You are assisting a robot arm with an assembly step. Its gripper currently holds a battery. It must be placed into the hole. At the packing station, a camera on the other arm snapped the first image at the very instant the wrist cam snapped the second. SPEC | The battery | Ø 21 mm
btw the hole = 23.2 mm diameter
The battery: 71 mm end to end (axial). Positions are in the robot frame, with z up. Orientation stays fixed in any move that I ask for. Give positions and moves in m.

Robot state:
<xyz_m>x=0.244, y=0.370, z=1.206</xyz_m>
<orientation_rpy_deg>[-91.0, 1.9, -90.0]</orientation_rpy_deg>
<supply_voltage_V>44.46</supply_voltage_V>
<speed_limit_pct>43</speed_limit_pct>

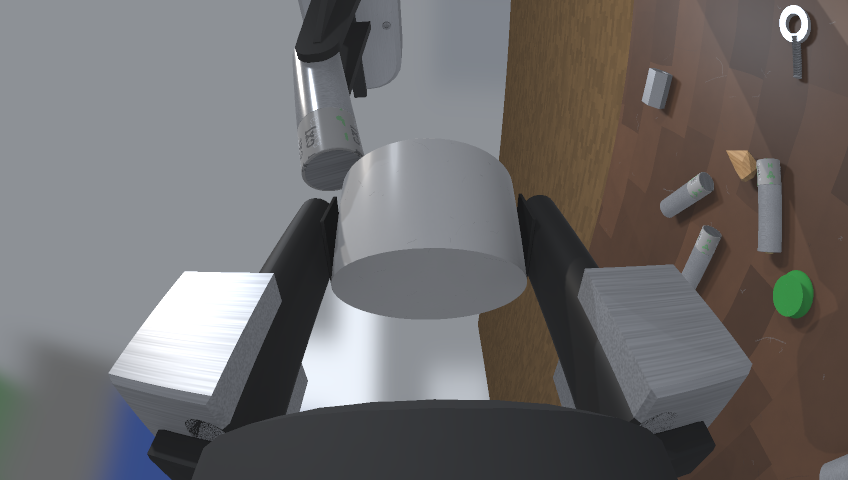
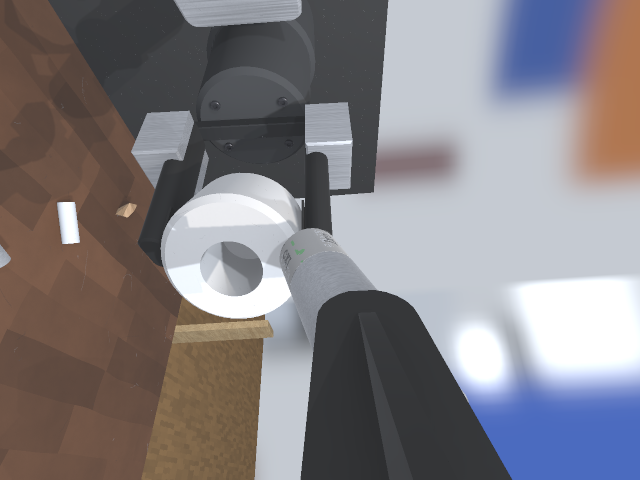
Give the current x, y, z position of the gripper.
x=0.244, y=0.370, z=1.206

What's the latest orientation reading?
[-91.0, 1.9, -90.0]

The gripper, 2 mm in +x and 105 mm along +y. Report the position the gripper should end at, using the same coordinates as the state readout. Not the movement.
x=0.246, y=0.475, z=1.206
